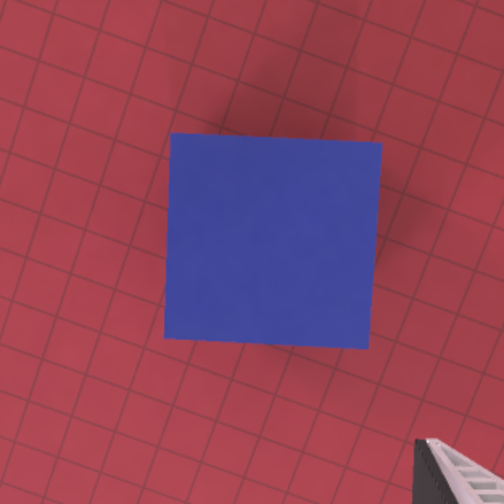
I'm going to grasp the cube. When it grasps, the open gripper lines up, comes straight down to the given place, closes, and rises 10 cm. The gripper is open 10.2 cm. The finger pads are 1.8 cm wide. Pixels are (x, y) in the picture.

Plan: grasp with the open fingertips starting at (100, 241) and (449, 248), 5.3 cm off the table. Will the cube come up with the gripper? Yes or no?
Yes
